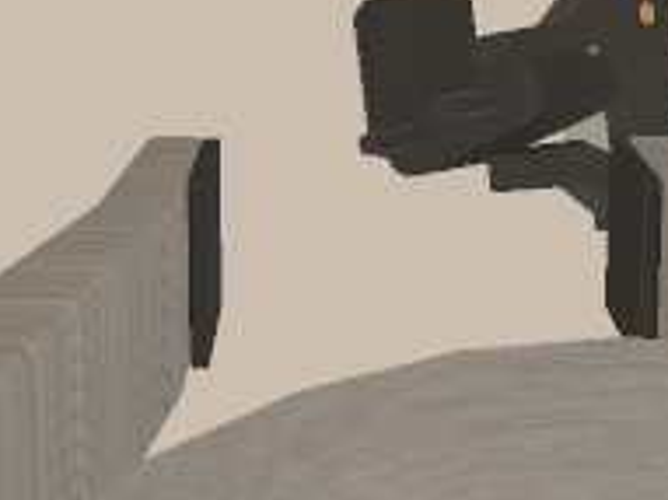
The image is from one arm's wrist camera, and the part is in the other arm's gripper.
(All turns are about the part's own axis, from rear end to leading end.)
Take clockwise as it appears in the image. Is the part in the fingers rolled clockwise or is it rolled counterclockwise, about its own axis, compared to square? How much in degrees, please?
Counterclockwise, 16 degrees
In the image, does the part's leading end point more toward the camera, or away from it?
Toward
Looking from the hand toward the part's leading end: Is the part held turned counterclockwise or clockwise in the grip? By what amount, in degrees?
Clockwise, 16 degrees
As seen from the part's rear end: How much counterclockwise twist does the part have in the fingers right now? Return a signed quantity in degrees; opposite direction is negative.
-16
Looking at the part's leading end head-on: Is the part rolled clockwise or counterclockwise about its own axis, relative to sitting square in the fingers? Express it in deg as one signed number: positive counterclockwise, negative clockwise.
+16
